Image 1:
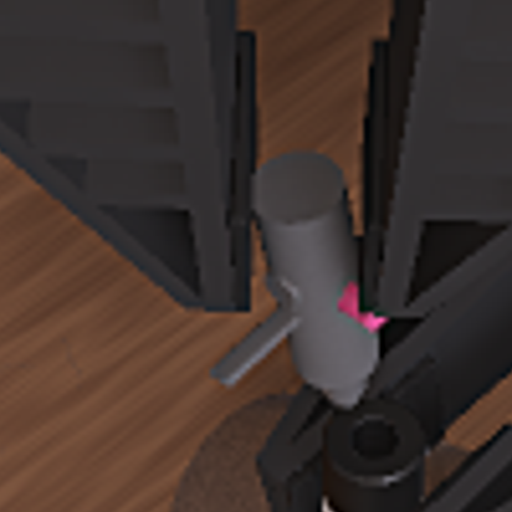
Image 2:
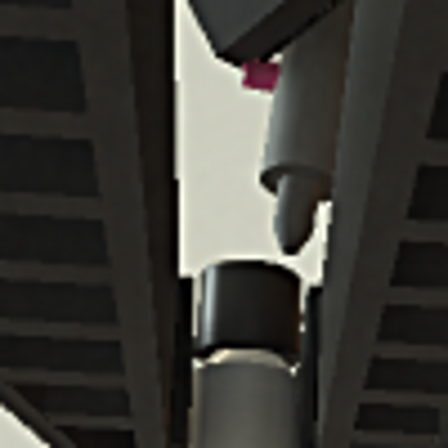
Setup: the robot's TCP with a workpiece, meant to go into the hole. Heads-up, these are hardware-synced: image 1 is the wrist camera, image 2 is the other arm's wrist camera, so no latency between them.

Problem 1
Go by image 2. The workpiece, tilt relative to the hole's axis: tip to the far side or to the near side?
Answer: Near side

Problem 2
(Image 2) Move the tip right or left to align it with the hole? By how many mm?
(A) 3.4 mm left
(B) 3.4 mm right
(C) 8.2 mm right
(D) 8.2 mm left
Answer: A

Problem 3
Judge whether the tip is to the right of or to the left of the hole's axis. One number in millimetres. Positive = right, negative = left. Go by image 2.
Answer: +3.4

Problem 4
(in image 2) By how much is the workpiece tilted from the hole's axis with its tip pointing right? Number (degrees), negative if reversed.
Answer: -5
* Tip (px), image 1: (347, 400)
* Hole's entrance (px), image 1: (374, 438)
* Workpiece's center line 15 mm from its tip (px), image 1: (323, 298)
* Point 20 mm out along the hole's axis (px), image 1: (375, 301)
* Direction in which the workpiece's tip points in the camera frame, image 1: [0.07, 0.60, 0.79]
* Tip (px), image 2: (289, 251)
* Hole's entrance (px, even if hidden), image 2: (252, 275)
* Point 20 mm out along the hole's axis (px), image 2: (263, 78)
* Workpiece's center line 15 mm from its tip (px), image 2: (311, 113)
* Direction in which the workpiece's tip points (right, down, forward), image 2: [-0.12, 0.95, -0.29]
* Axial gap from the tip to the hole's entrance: 2.7 mm
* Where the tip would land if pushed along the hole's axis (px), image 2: (288, 278)
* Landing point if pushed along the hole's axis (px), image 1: (347, 417)
